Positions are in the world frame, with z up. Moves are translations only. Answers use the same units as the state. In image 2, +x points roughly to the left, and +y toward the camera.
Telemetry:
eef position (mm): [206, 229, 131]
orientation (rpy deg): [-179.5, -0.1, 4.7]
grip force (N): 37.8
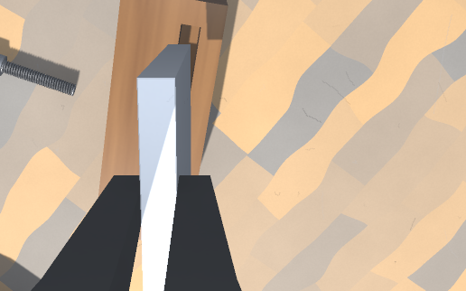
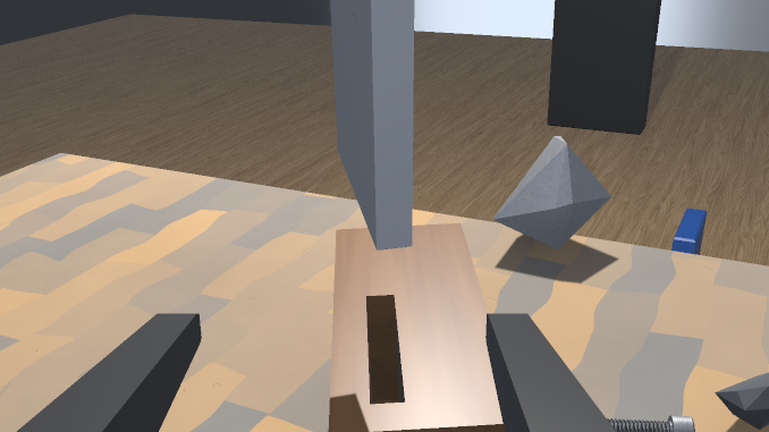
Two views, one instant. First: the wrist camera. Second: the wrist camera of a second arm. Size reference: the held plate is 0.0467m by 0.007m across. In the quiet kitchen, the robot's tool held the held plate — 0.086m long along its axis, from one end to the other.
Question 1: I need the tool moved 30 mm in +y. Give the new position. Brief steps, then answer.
Now at [206, 229, 131]
Move by [0, 30, 0]
x: 206 + 0 = 206
y: 229 + 30 = 259
z: 131 + 0 = 131
So: [206, 259, 131]

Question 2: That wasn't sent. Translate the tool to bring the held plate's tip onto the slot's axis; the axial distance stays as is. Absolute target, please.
[205, 230, 131]
